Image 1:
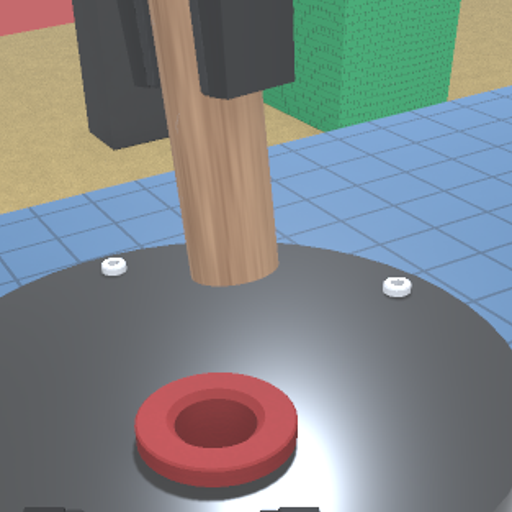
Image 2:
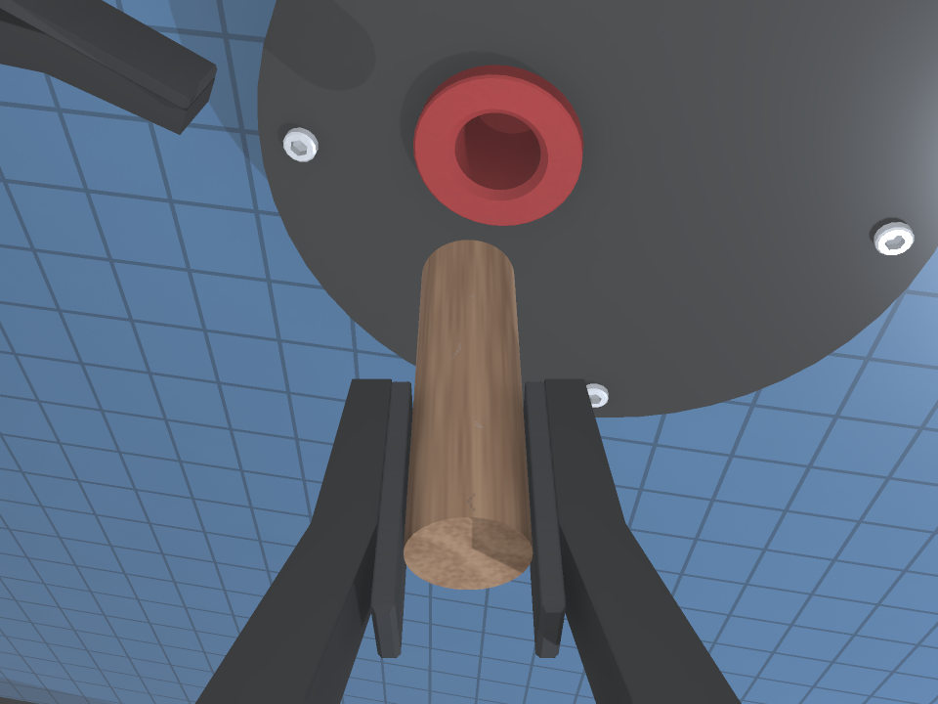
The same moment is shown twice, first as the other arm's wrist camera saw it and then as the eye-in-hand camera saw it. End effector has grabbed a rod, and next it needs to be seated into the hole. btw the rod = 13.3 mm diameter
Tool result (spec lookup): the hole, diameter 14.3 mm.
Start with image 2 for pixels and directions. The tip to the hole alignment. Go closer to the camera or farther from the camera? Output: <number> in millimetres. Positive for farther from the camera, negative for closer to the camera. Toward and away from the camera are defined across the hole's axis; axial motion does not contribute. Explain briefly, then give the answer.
Image 2: tip at [468, 277], hole at [496, 156]
Image 1: tip at [234, 269], hole at [215, 416]
Let g be the gap along the axis, d the offset away from image 2's camera, and s the offset to the right in image 2
s ≈ 0.2 mm
In image 2 it looks 17.4 mm out along the axis: 0.53 g + 0.85 d = 17.4
In image 1 it looks 22.0 mm out along the axis: 0.8 g + 0.18 d + 0.57 s = 22.0
Solving: g = 26.5 mm, d = 4.0 mm
Final answer: -4.0
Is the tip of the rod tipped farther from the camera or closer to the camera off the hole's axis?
Farther
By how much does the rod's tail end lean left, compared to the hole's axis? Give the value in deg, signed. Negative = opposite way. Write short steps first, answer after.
Tip at [468, 277]
30 mm back along its center line: [468, 435]
If it were straight, that would be at [429, 437]
The difference has a component of 37.3 px right
At about 8.48 px/mm, that's 37.3 / 8.48 = 4.4 mm
Its tail end leans asin(4.4 / 30) = 8° that way, so its tip points left
Final answer: -8
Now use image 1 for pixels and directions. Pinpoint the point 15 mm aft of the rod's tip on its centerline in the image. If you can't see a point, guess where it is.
[221, 166]
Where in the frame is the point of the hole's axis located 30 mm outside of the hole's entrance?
[207, 252]
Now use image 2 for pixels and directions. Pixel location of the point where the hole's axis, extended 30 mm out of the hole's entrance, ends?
[468, 271]
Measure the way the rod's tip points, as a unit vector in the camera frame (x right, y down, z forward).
[0.00, -0.68, 0.73]
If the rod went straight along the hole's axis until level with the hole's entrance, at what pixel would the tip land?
[492, 178]
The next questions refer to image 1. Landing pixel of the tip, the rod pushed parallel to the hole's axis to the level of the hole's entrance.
[237, 410]
